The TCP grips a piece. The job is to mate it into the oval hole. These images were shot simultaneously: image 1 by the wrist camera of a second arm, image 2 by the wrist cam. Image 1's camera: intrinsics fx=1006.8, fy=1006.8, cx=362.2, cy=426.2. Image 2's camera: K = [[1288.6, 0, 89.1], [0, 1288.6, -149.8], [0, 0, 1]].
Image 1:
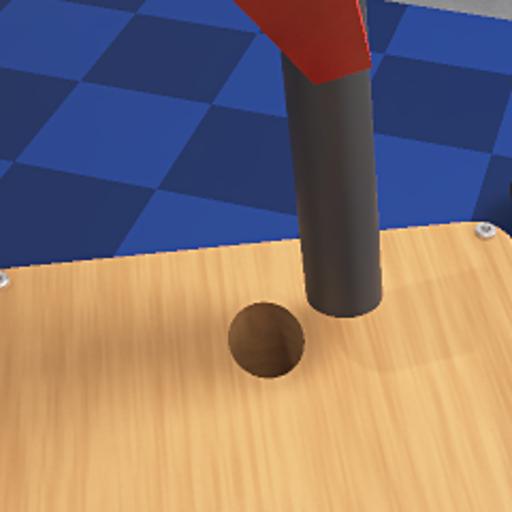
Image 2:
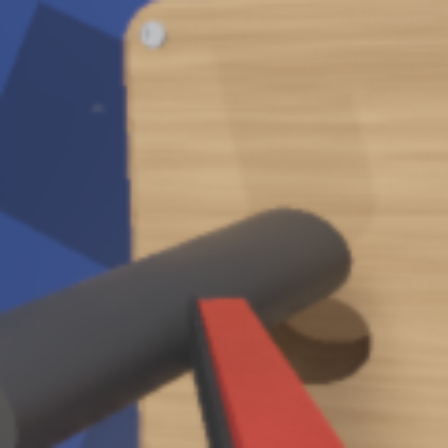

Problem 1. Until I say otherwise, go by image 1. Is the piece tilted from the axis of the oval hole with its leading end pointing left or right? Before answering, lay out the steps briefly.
Leading end at x=344, y=292
30 mm back along its center line: x=329, y=116
If it were straight, that would be at x=345, y=141
The difference has a component of 13.6 px left
At about 6.68 px/mm, that's 13.6 / 6.68 = 2.0 mm
Its tail end leans asin(2.0 / 30) = 4° that way, so its leading end points right
Answer: right
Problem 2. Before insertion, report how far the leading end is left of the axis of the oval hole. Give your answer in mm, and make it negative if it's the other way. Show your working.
Leading end at x=344, y=292, oval hole at x=266, y=339
Gap along the axis ≈ 8.8 mm
Pushed straight in, it lands at x=343, y=329
Its miss has a component of 77.6 px right
Scale that way ≈ 5.71 px/mm
Offset = 77.6 / 5.71 = 13.6 mm
Answer: -13.6
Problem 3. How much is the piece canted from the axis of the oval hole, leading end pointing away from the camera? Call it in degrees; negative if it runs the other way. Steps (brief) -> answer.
If it were straight, the piece would be seen about 47° from end-on
It's seen about 63° from end-on
Its tail end leans 63 - 47 = 16° away from the camera, so its leading end points toward the camera
Answer: -16
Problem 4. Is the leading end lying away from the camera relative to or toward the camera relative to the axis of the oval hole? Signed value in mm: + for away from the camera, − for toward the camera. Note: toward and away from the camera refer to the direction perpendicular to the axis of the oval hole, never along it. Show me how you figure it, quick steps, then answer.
Image 1: leading end at x=344, y=292, oval hole at x=266, y=339
Image 2: leading end at x=292, y=254, oval hole at x=308, y=338
Let g be the gap along the axis, d the offset away from image 1's camera, and s the offset to the right in image 1
s ≈ 13.6 mm
In image 1 it looks 6.9 mm out along the axis: 0.7 g + 0.71 d - 0.04 s = 6.9
In image 2 it looks -7.9 mm across the axis (right is positive): -0.89 d - 0.46 s = -7.9
Solving: g = 8.8 mm, d = 1.8 mm
Answer: 1.8
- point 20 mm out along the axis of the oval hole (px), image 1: x=259, y=250
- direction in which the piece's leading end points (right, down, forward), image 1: [0.06, 0.82, 0.56]
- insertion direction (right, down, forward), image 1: [-0.02, 0.63, 0.77]
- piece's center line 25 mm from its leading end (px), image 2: x=203, y=295
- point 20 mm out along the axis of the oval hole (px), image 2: x=284, y=375
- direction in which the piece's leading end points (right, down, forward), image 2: [0.58, 0.05, 0.82]
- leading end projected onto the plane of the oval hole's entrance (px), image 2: x=302, y=242
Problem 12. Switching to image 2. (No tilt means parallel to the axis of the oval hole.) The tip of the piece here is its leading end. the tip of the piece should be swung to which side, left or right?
left
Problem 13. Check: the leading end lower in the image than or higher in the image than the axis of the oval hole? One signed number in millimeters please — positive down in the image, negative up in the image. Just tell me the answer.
-13.7
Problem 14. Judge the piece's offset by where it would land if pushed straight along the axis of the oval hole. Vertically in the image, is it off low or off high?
High
